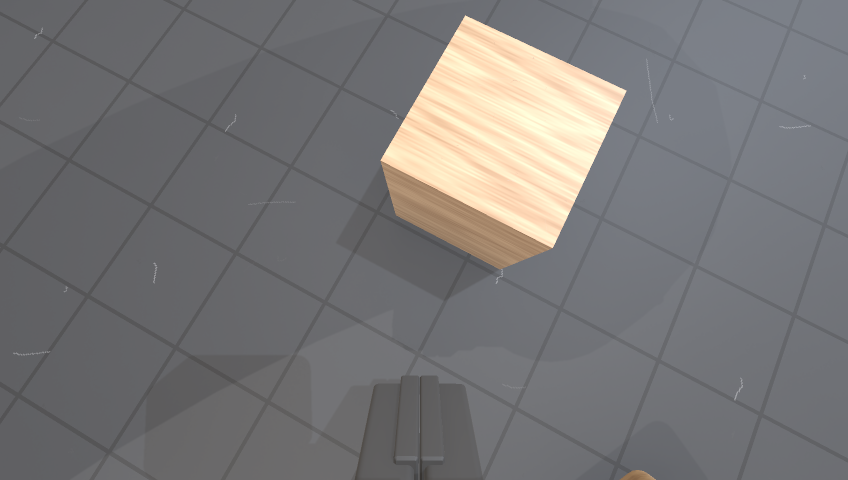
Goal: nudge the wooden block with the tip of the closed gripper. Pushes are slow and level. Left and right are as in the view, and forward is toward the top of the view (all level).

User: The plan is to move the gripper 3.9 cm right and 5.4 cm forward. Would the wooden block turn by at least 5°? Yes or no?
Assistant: Yes
